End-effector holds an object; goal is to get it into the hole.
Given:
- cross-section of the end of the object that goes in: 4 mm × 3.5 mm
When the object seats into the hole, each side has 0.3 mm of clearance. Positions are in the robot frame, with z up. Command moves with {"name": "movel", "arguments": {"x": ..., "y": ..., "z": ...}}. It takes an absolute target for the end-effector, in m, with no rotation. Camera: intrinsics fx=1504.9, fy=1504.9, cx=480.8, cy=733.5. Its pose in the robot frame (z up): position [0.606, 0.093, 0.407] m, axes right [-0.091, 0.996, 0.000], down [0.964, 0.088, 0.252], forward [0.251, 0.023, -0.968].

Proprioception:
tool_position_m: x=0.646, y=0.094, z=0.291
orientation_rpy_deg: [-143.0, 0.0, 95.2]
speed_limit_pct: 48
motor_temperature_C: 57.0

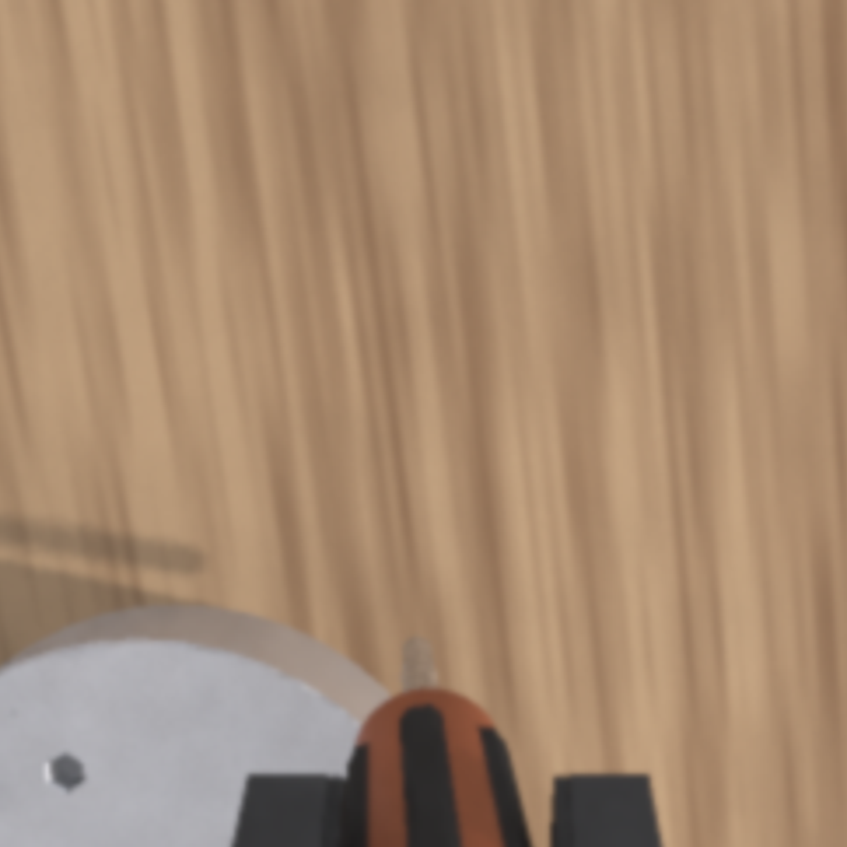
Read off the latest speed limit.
48%
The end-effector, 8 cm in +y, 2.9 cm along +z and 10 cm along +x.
{"name": "movel", "arguments": {"x": 0.746, "y": 0.174, "z": 0.320}}
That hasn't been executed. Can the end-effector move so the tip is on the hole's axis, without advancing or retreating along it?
{"name": "movel", "arguments": {"x": 0.665, "y": 0.052, "z": 0.291}}
